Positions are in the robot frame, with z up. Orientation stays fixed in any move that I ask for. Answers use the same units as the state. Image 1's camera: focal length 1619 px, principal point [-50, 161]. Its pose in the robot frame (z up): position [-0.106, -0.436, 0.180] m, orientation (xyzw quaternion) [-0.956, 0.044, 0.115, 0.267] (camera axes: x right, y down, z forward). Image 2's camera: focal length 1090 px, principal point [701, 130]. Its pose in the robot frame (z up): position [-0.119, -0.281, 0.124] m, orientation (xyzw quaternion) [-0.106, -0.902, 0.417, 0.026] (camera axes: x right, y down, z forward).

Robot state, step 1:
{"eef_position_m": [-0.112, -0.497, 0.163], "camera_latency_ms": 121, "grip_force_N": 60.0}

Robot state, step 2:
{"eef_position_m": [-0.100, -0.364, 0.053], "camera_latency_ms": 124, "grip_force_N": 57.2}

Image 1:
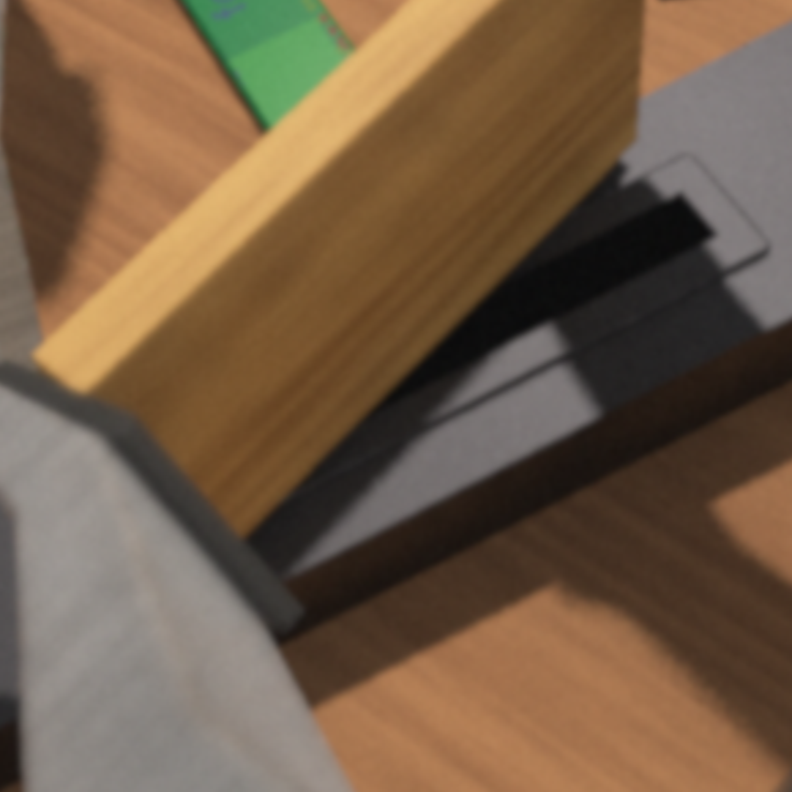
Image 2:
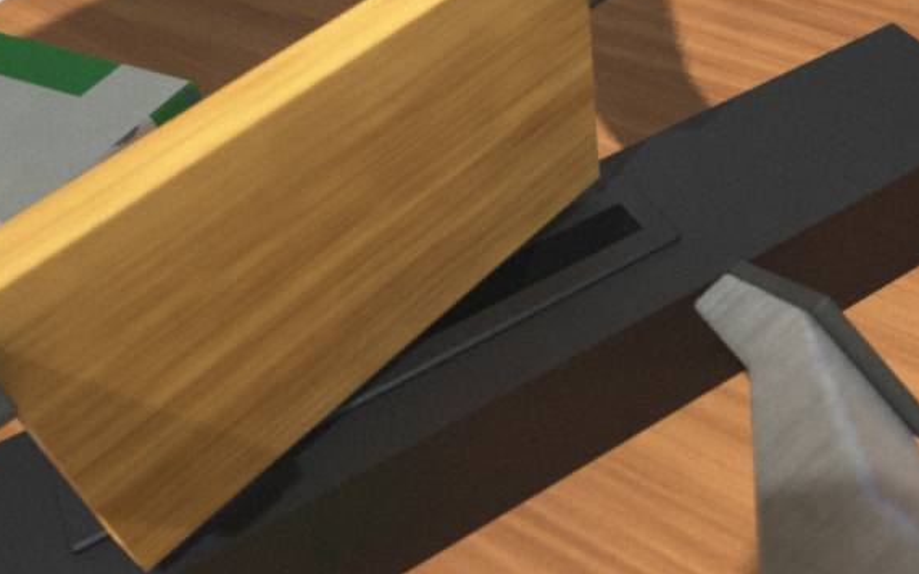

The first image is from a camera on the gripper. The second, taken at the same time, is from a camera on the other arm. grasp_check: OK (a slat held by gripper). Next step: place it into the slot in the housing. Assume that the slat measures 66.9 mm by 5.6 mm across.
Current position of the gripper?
[-0.100, -0.364, 0.053]
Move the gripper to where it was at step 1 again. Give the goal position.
[-0.112, -0.497, 0.163]
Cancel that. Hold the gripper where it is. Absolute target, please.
[-0.100, -0.364, 0.053]
